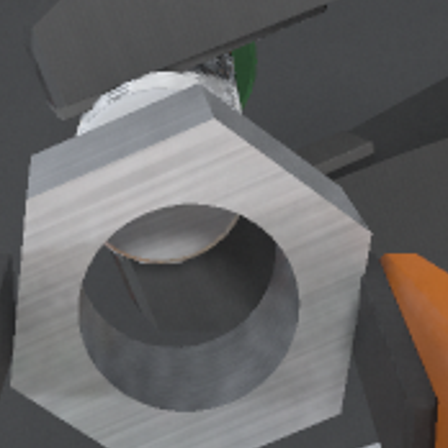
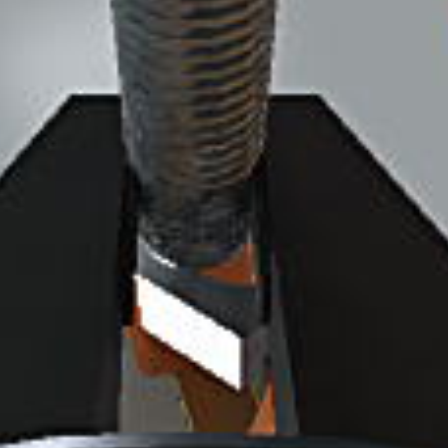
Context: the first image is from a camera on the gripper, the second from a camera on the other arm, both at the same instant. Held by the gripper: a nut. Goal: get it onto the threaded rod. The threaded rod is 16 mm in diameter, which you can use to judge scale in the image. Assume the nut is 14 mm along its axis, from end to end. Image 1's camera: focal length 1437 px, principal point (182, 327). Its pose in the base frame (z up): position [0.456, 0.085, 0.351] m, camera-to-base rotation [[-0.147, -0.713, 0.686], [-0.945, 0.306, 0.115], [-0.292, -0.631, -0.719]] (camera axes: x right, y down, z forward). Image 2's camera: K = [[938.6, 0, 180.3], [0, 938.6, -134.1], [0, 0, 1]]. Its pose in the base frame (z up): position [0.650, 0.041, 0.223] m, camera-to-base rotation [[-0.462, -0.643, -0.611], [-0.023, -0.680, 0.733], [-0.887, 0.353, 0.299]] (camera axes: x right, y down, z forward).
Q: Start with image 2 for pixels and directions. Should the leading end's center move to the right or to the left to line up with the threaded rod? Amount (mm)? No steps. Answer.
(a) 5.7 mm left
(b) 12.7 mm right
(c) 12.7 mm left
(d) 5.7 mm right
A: a
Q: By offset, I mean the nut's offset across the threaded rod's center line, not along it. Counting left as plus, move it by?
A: 5.7 mm
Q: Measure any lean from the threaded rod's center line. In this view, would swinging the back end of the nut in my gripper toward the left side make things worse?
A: No
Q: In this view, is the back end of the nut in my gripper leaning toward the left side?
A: No
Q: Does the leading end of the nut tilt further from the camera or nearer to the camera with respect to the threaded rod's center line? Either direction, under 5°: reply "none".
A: none
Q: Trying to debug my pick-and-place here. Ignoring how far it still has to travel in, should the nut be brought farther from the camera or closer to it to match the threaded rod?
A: Closer
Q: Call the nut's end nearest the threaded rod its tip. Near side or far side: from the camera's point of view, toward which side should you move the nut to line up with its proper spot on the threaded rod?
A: Near side
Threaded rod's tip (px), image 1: (159, 179)
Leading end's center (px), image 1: (176, 255)
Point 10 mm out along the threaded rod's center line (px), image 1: (157, 211)
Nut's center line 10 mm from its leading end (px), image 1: (185, 294)
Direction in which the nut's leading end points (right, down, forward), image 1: [-0.07, -0.35, 0.93]
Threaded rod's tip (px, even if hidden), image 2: (195, 211)
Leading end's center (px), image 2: (240, 221)
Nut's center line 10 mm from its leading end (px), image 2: (240, 261)
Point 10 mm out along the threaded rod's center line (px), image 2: (195, 247)
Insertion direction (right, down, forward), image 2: [-0.01, -0.73, -0.68]
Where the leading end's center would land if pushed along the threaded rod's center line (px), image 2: (241, 206)
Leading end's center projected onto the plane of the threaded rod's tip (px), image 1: (176, 241)
